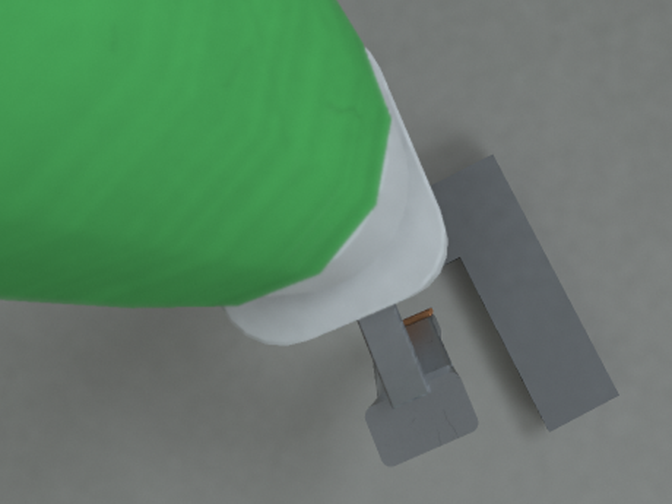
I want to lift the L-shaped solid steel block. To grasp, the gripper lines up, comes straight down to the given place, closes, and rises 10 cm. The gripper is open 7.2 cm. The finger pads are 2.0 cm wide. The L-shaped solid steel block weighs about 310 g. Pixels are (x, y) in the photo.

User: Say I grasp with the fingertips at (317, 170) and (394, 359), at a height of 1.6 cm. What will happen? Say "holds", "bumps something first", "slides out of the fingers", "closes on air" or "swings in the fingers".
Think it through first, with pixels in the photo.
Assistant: Way in: clear.
Between the pads: nothing. They close 0.5 cm short of it.
Answer: closes on air
